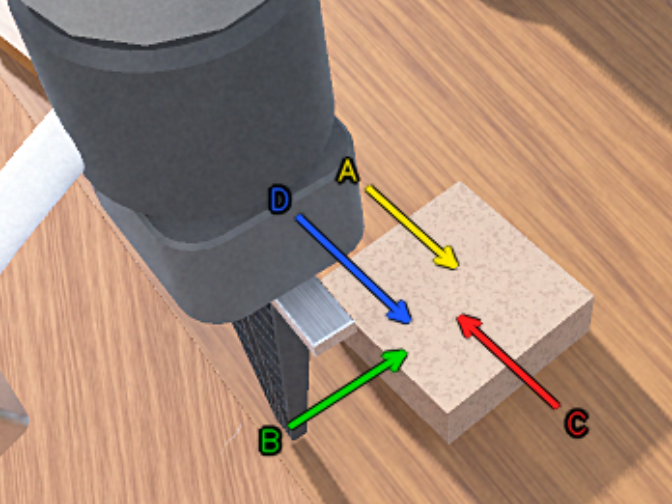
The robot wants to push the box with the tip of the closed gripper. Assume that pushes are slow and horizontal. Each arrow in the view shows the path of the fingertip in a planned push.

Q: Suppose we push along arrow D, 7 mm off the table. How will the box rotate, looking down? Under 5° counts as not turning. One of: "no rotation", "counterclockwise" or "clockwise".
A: counterclockwise
